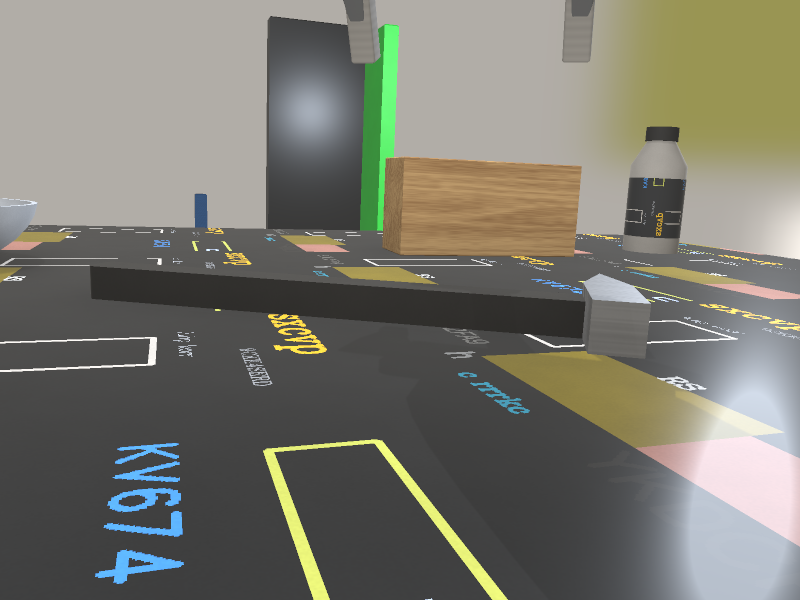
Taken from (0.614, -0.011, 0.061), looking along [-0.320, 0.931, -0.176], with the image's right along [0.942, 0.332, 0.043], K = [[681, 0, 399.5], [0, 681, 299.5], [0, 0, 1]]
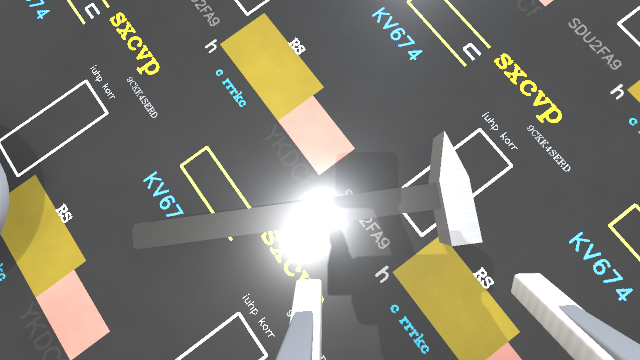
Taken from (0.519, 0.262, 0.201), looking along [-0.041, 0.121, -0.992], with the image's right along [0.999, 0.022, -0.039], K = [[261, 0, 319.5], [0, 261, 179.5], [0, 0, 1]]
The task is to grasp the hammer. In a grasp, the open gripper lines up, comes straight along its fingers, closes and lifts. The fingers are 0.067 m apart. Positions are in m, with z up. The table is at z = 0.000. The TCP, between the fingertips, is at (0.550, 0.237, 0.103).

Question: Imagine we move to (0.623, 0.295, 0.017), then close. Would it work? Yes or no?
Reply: Yes

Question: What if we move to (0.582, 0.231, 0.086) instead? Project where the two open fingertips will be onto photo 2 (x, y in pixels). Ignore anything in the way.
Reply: (398, 292) and (562, 288)

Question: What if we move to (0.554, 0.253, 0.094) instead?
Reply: (333, 240) and (502, 235)
